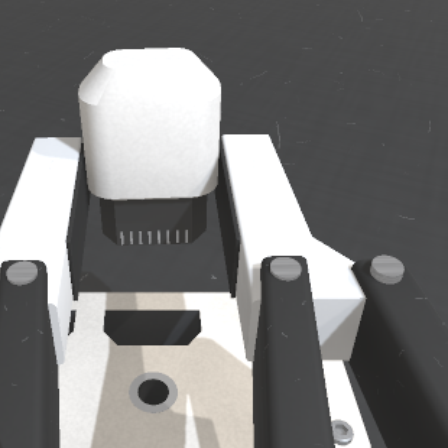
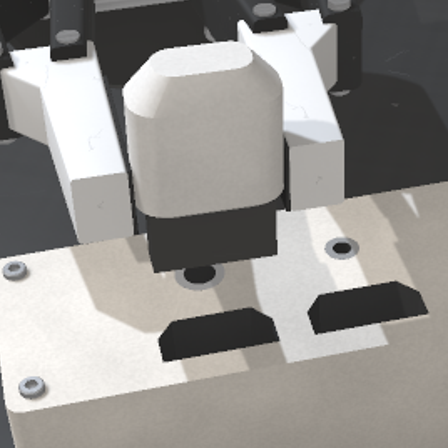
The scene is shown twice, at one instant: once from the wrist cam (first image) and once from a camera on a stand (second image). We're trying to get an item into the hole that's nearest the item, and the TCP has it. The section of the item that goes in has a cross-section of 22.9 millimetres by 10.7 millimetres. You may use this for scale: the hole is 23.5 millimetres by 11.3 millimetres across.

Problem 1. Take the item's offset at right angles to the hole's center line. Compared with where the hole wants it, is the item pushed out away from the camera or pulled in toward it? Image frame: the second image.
Pulled in
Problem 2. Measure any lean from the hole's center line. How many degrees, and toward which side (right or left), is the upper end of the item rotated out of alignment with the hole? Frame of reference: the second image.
1.9° to the right
